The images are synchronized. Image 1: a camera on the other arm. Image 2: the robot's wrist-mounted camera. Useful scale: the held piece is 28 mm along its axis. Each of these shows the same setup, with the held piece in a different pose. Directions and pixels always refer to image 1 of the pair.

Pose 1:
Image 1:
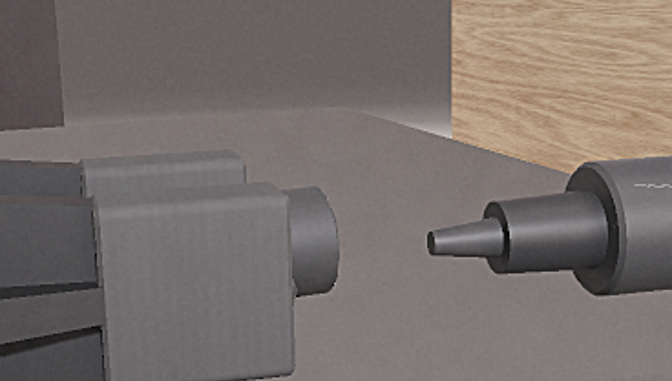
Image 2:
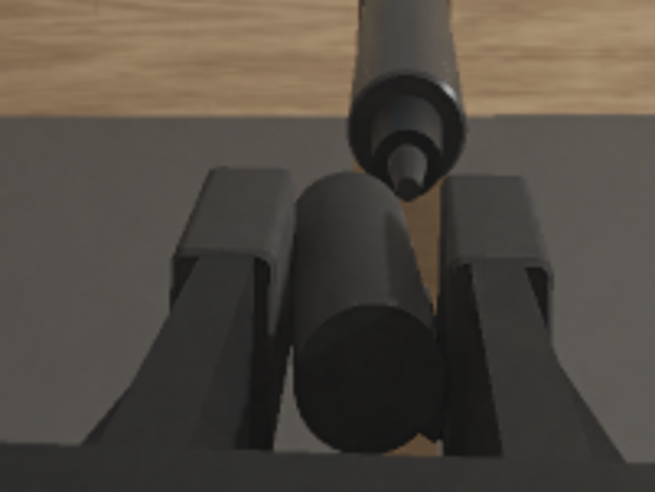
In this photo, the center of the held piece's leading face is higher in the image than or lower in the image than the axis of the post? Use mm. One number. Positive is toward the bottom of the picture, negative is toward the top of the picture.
-1.6
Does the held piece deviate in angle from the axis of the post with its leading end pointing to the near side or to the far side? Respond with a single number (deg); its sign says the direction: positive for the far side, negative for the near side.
6.3
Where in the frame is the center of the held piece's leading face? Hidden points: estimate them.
(320, 239)
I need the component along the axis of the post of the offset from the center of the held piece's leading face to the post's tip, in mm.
11.3 mm

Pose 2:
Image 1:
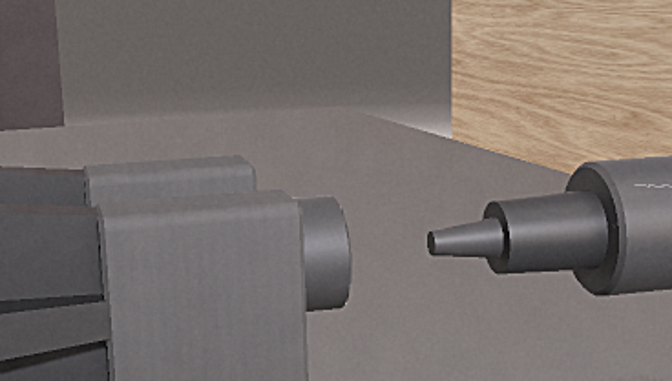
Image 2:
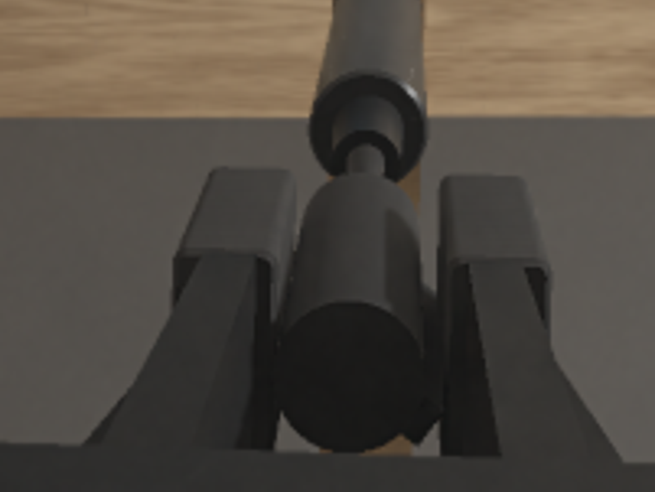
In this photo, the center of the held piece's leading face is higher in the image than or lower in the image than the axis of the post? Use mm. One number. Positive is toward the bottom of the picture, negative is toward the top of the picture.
0.0
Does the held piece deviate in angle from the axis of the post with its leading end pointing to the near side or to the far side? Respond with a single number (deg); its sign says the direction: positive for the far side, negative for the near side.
0.0
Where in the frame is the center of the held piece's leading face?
(337, 251)
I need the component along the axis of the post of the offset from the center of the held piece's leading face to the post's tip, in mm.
11.1 mm
